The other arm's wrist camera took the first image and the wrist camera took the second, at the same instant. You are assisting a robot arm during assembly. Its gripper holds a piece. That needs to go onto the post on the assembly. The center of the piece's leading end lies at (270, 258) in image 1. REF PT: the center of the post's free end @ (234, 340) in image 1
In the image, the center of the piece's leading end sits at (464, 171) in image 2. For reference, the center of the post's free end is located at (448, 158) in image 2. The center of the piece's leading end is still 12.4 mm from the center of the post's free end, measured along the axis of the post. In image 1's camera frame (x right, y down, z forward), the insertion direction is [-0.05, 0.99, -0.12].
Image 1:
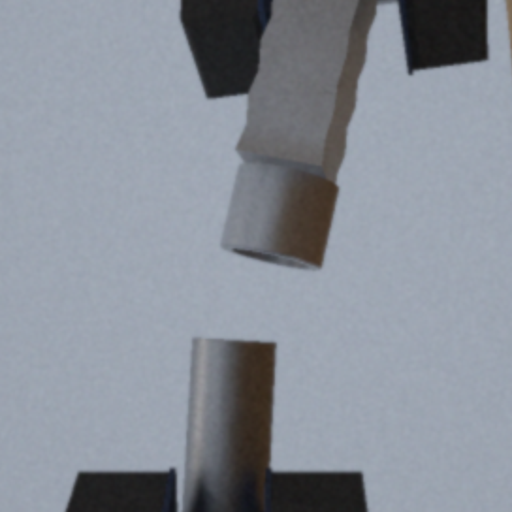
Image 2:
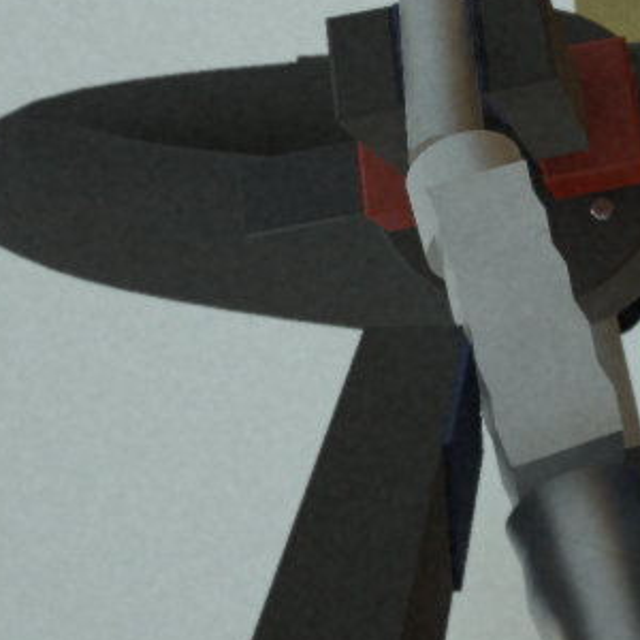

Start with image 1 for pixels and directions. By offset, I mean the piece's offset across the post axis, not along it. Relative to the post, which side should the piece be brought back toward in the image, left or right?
Left
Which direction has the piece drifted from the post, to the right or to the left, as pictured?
It has drifted to the right.
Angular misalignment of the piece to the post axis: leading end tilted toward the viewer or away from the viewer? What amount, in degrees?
Toward, 2 degrees
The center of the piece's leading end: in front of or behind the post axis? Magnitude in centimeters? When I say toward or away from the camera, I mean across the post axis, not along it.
Behind, 1.19 cm
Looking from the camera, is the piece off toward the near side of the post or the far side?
Far side
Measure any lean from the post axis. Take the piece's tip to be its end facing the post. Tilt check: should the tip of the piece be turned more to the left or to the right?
right
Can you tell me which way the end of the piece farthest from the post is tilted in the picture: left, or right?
Right
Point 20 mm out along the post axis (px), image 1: (242, 197)
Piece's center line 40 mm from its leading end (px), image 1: (326, 11)
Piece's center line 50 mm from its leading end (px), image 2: (576, 507)
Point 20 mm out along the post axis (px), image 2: (459, 271)
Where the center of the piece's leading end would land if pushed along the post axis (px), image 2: (456, 102)
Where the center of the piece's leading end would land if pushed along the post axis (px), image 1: (266, 340)
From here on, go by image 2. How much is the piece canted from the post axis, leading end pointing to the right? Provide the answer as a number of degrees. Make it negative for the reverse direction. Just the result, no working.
-9
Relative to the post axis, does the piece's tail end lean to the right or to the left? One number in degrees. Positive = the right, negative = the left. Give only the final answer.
+9
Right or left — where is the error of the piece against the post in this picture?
Right
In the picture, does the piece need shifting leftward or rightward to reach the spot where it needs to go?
It needs shifting leftward.
